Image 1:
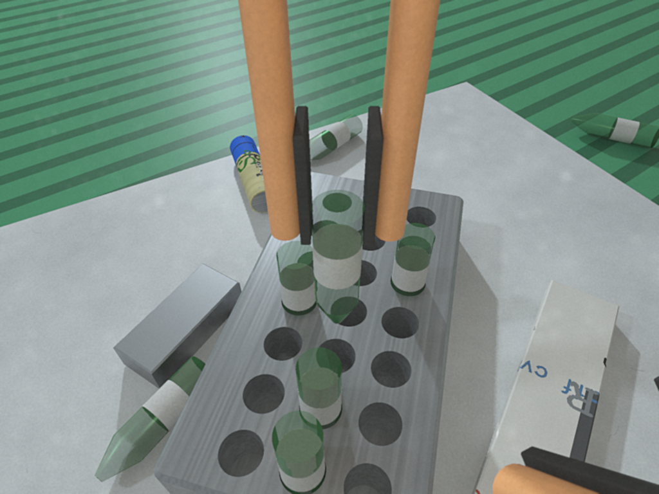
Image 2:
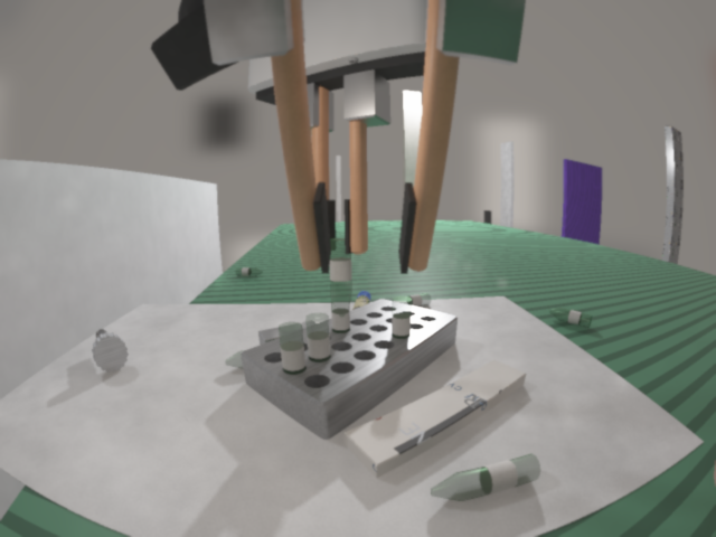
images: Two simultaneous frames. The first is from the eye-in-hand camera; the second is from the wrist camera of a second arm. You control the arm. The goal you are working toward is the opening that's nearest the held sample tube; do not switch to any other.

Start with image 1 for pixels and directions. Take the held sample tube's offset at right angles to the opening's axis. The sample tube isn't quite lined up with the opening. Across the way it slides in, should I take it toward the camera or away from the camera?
toward
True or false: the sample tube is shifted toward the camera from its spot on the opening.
False
